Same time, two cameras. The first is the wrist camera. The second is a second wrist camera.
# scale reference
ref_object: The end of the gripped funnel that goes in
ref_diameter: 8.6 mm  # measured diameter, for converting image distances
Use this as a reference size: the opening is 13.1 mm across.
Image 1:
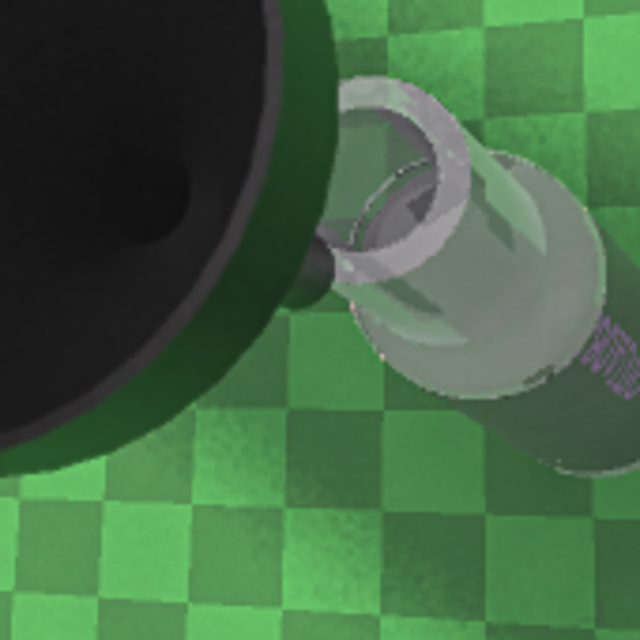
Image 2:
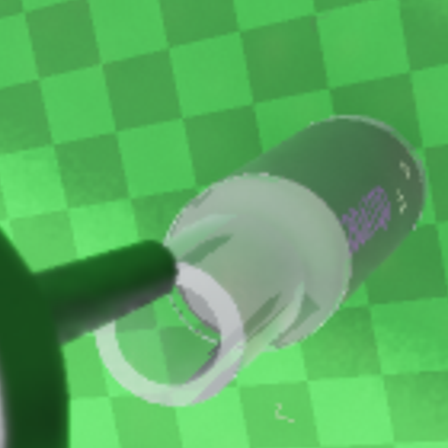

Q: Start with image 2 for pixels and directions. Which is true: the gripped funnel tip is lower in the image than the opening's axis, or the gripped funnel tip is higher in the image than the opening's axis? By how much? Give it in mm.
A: Higher, 10 mm

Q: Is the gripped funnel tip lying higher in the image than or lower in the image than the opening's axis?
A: Higher

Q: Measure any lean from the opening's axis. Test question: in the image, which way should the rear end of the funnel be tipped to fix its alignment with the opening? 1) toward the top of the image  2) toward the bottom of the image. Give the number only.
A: 2

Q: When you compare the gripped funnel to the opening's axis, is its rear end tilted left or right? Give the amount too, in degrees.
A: Left, 4.4°

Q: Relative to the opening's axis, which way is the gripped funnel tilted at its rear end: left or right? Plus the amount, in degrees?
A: Left, 4.4°

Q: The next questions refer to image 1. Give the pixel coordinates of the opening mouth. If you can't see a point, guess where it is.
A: x=362, y=178

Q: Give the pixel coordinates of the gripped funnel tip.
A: x=293, y=268

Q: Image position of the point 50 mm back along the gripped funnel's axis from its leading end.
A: x=55, y=150

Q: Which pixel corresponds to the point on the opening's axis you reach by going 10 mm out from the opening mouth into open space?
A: x=323, y=145

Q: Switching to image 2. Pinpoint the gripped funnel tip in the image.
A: x=149, y=269

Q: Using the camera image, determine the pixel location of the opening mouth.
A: x=166, y=334

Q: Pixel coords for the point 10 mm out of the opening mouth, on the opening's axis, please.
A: x=136, y=358

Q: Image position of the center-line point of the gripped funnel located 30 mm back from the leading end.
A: x=21, y=319

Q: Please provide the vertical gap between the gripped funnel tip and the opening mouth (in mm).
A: 8 mm

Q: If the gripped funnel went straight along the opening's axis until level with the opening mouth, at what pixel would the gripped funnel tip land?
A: x=174, y=252

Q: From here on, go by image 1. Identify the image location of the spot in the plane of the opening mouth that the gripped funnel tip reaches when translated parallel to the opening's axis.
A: x=326, y=290
